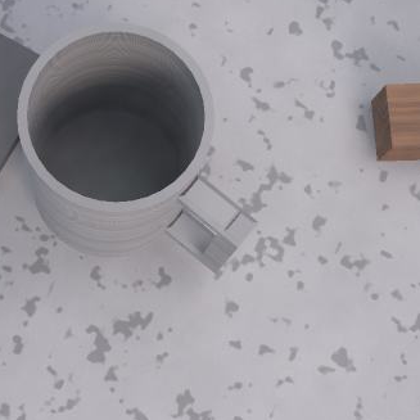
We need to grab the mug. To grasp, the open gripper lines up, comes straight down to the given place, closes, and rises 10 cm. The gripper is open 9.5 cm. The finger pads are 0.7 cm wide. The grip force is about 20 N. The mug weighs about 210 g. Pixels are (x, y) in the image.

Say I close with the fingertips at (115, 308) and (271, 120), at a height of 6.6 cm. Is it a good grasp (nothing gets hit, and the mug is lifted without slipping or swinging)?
Yes.
